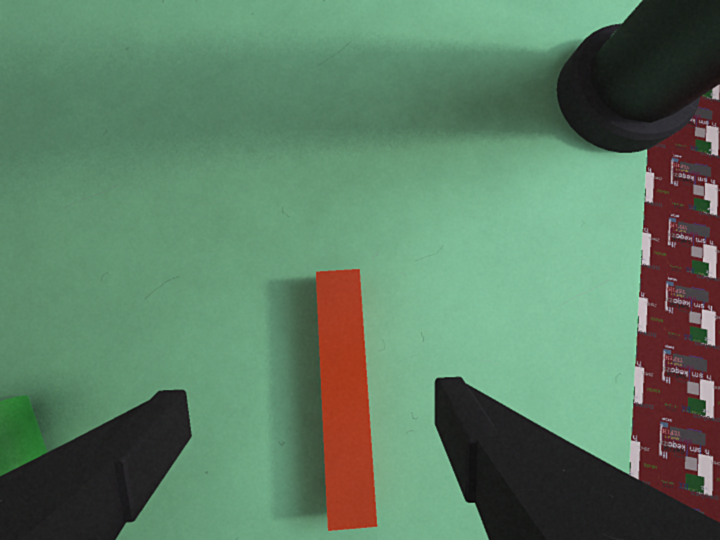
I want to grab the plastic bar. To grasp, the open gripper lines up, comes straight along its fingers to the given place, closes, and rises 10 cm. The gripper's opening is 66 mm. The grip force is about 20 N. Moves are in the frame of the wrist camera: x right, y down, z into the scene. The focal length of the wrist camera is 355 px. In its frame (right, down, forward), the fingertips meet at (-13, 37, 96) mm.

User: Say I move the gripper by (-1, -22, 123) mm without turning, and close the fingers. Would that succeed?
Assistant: Yes
